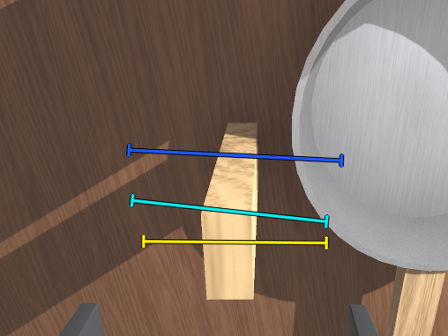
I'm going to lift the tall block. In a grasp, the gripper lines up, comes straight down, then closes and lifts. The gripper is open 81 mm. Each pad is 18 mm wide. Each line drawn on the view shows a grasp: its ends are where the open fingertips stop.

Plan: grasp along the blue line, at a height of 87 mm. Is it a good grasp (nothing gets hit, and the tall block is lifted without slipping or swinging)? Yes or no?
No
